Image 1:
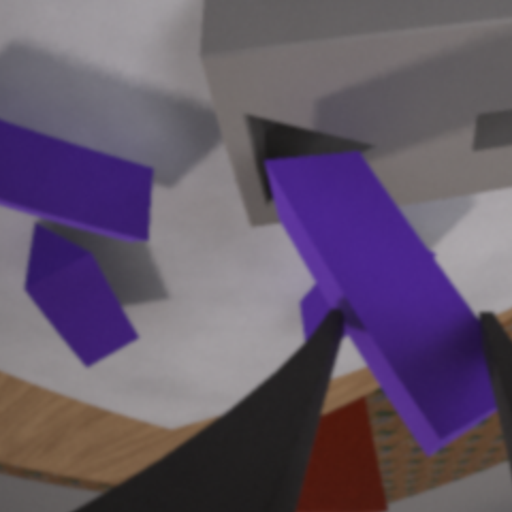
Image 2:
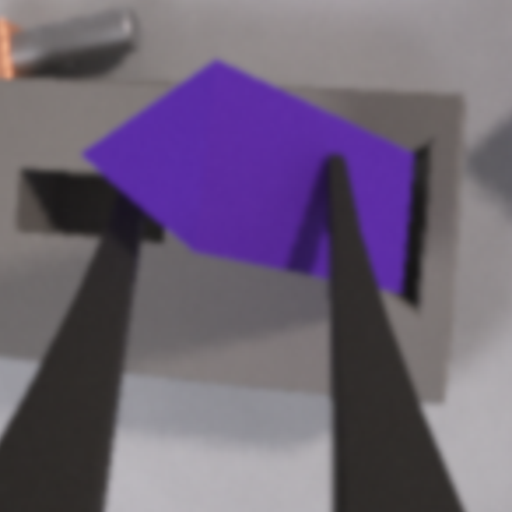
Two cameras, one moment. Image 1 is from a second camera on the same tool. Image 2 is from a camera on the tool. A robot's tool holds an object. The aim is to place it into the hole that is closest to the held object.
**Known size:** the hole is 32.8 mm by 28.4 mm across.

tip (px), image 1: (301, 178)
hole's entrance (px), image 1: (298, 158)
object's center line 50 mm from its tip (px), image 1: (419, 360)
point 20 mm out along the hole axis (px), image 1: (306, 228)
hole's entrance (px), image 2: (375, 224)
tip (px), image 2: (371, 221)
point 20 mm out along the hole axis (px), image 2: (365, 223)
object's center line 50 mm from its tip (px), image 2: (227, 175)
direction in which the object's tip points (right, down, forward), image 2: [0.57, 0.18, 0.80]
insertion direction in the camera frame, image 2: [0.25, 0.06, 0.97]
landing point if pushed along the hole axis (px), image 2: (374, 221)
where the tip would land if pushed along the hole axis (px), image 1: (299, 159)

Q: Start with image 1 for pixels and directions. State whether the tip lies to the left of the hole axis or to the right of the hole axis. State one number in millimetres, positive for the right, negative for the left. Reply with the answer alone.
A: 0.4

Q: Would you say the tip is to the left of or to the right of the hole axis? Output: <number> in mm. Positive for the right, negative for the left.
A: 0.4

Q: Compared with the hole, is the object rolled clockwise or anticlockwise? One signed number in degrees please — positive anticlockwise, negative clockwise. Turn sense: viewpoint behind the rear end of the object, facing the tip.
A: 0.1

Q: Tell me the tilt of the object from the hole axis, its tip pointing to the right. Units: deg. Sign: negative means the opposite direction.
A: -21.1

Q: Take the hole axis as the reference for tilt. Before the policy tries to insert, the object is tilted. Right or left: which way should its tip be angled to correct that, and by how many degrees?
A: Right, 21.1 degrees

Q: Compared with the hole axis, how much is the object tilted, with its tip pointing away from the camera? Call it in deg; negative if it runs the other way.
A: -5.9

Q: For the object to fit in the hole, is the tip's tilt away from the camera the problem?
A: No

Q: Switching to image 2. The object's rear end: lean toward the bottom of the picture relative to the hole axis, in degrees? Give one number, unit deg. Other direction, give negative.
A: -7.7

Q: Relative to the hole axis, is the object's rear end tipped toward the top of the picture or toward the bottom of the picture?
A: up
